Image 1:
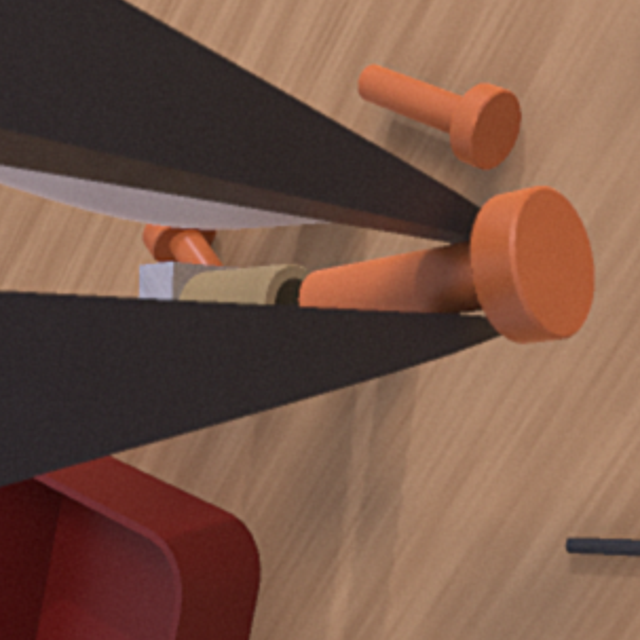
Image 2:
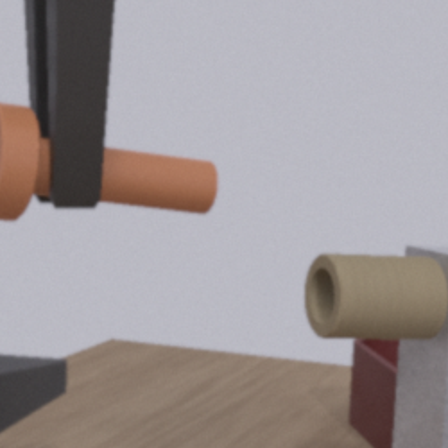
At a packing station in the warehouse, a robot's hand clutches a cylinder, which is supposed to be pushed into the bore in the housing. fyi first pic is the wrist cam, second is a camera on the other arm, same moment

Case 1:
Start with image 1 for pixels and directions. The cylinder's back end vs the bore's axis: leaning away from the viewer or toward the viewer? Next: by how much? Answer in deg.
toward, 4°

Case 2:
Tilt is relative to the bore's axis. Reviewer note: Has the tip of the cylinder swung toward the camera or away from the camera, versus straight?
The tip has swung 4° away from the camera.

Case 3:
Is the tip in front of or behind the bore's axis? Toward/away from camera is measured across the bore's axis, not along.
in front

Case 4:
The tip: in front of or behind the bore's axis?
in front

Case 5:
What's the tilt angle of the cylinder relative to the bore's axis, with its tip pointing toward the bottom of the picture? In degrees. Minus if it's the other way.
+4

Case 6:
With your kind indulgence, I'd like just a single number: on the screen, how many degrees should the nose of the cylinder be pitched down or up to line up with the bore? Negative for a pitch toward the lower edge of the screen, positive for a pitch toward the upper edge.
+4°
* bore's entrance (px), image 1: (295, 306)
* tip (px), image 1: (323, 302)
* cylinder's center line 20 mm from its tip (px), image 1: (418, 285)
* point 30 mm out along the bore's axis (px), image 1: (421, 297)
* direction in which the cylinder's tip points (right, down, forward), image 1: [-0.84, 0.13, 0.53]
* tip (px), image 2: (205, 187)
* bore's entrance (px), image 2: (321, 295)
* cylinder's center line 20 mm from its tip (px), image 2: (108, 175)
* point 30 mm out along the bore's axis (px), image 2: (177, 292)
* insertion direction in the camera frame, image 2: [0.94, 0.06, 0.33]
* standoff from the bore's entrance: 2.52 cm
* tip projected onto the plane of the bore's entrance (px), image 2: (325, 193)
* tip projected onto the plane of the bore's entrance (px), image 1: (213, 309)
